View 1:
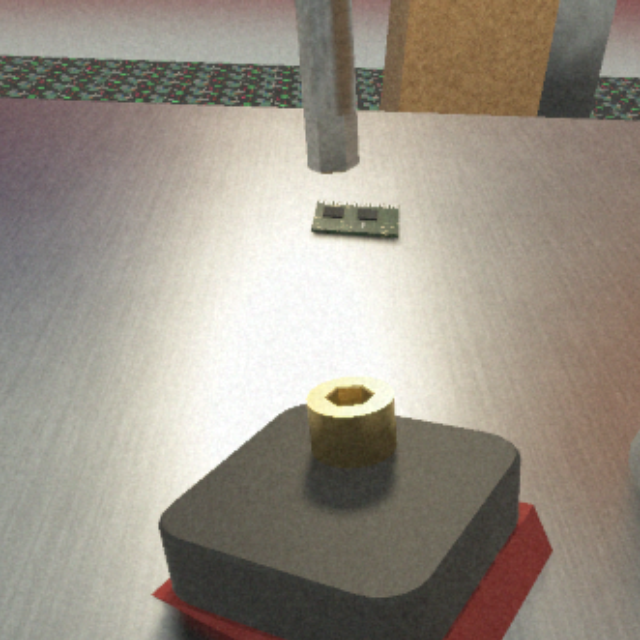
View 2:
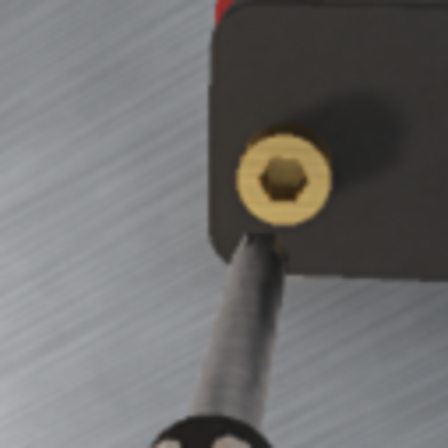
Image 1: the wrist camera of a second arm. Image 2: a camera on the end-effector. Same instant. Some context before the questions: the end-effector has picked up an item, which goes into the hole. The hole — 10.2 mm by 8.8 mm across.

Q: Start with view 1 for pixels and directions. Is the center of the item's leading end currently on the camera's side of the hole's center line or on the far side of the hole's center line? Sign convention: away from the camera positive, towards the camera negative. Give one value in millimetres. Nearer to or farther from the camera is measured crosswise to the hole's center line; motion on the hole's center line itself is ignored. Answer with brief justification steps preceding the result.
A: View 1: tip at (333, 168), hole at (349, 395)
View 2: tip at (261, 254), hole at (283, 180)
Let g be the gap along the axis, d the offset away from view 1's camera, and s the offset to the right in view 1
s ≈ 0.5 mm
In view 1 it looks 42.6 mm out along the axis: 0.89 g + 0.45 d = 42.6
In view 2 it looks -1.3 mm across the axis (right is positive): -0.77 d - 0.64 s = -1.3
Solving: g = 47.2 mm, d = 1.3 mm
Final answer: 1.3
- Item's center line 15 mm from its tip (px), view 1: (328, 82)
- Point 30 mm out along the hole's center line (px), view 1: (338, 259)
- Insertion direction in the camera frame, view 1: [0.12, 0.85, 0.51]
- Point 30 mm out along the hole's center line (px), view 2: (275, 224)
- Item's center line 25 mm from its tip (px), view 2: (251, 302)
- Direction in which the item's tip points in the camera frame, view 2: [0.14, -0.29, 0.95]
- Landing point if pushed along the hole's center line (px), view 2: (277, 181)
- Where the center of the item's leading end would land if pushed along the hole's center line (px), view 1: (351, 392)

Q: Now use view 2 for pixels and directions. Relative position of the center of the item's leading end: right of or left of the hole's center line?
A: Left
